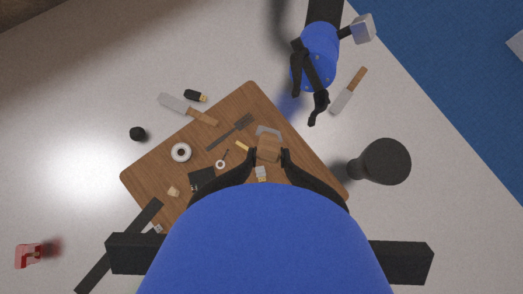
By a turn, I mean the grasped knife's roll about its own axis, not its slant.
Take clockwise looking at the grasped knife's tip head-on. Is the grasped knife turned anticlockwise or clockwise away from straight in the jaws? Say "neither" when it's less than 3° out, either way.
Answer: Anticlockwise

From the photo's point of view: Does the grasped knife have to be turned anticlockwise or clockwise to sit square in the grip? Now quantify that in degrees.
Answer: 15° anticlockwise
